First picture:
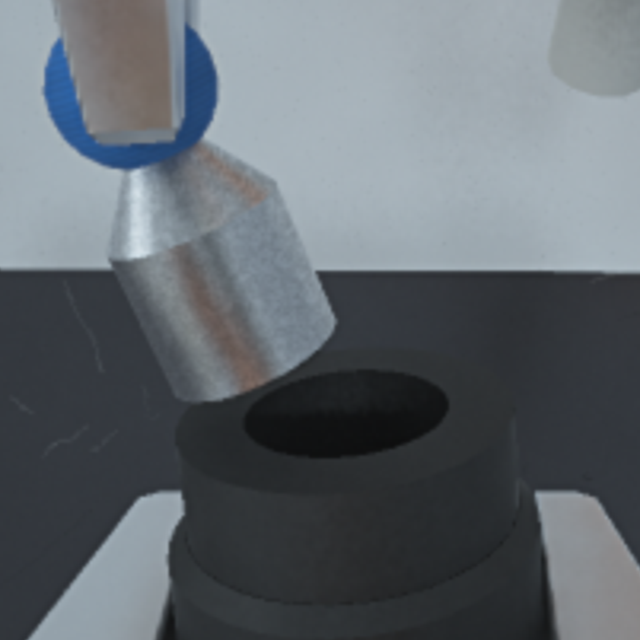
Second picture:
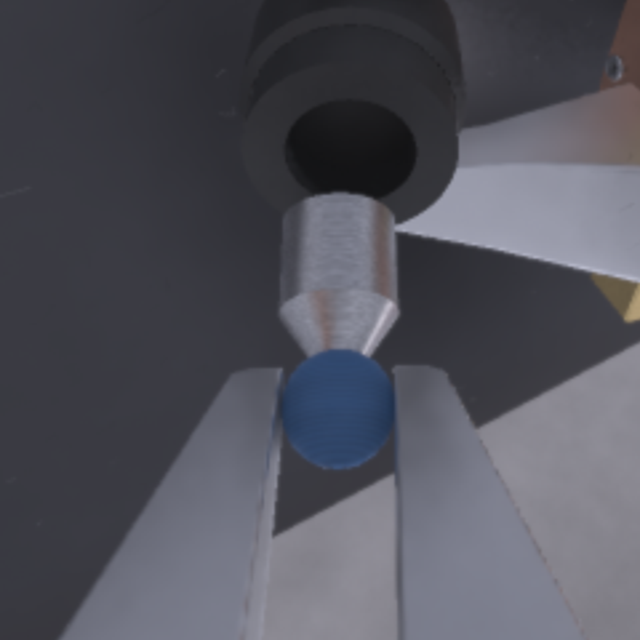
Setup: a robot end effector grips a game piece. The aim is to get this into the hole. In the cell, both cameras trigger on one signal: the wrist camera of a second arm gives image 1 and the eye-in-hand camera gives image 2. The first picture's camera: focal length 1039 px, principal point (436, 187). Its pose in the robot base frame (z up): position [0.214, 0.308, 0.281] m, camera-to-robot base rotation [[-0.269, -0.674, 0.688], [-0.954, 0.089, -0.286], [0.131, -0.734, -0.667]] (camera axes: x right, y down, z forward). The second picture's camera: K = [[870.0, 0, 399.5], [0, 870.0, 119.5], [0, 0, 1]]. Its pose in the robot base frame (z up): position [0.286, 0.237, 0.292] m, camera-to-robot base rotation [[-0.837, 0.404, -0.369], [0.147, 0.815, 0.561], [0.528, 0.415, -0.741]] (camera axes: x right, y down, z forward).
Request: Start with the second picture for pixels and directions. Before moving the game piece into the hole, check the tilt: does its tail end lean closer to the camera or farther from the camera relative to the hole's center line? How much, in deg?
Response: 17° farther
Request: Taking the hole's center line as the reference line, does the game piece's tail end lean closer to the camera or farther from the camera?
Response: farther
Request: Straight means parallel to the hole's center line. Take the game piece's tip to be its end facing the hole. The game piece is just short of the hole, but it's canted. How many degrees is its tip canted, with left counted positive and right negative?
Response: +3°
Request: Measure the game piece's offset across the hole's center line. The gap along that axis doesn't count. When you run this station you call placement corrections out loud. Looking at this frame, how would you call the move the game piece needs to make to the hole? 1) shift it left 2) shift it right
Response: 2
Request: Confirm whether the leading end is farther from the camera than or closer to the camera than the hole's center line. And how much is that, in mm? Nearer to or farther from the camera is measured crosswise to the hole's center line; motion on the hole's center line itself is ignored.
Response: 6 mm farther
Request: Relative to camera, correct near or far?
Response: Near
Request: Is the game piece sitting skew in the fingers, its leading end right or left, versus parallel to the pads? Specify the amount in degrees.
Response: 1° left
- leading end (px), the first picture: (257, 358)
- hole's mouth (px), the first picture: (346, 409)
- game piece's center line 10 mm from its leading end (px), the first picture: (200, 235)
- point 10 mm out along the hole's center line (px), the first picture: (336, 277)
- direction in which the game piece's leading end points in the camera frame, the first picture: [0.35, 0.90, 0.27]
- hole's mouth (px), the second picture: (350, 153)
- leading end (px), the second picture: (339, 219)
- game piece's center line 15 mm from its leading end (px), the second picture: (338, 347)
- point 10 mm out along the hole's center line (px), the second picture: (347, 214)
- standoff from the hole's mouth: 4 mm
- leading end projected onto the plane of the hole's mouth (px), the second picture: (340, 194)
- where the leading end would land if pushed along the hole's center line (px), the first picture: (262, 411)
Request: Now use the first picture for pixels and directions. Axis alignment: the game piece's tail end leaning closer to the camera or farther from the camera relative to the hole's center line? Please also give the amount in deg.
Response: 1° closer
